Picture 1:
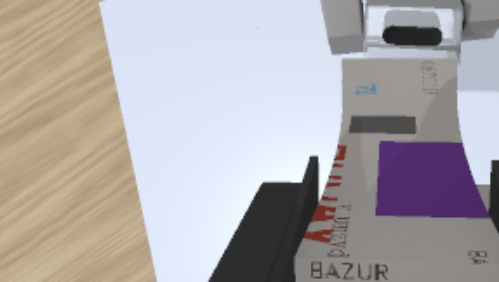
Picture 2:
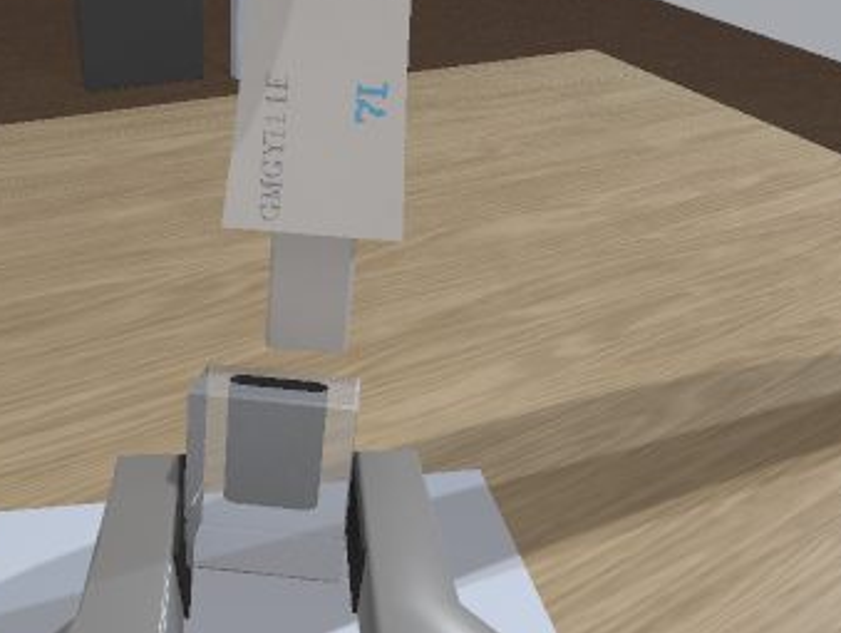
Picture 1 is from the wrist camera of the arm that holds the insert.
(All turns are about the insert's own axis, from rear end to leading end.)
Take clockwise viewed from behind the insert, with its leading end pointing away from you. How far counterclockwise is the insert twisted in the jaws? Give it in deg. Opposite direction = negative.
0
